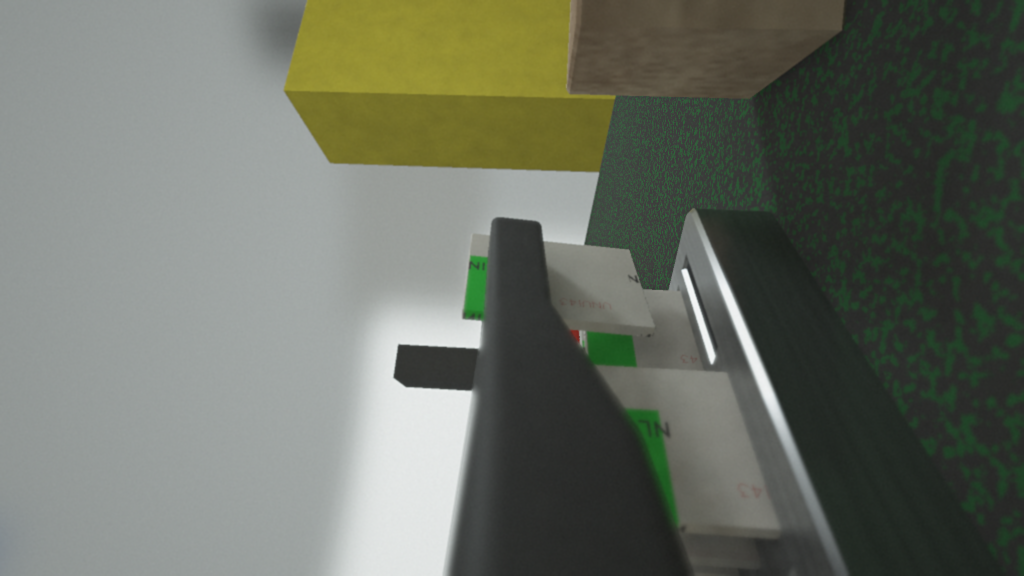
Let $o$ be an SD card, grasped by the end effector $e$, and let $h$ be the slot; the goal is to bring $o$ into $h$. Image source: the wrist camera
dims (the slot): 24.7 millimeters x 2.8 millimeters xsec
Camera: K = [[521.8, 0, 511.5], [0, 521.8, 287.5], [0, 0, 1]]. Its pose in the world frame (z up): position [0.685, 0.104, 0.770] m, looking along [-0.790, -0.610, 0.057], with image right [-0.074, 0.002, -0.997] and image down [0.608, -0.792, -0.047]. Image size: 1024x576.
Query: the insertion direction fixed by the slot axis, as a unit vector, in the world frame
[0.00, 0.00, -1.00]

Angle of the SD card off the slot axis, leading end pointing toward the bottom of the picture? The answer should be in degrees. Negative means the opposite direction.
3

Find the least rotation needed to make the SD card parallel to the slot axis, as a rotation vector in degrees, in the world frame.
[7, -4, 0]

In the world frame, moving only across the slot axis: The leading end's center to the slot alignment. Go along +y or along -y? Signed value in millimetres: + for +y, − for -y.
0.5

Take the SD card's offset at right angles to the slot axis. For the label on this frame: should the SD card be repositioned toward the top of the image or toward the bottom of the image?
Bottom

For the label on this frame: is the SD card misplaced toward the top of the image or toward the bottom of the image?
Top

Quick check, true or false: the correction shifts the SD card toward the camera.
True

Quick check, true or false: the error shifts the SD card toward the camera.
False

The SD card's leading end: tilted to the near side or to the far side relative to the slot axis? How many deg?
Far side, 7°

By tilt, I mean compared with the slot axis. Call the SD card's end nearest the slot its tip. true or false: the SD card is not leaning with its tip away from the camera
false
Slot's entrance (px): (697, 303)
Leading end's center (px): (640, 289)
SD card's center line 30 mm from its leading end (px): (477, 273)
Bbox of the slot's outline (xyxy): [683, 257, 716, 359]
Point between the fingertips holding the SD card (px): (511, 257)
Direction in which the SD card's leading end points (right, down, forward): [0.99, 0.10, 0.07]
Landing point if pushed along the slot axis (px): (692, 291)
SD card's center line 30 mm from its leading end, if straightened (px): (478, 281)
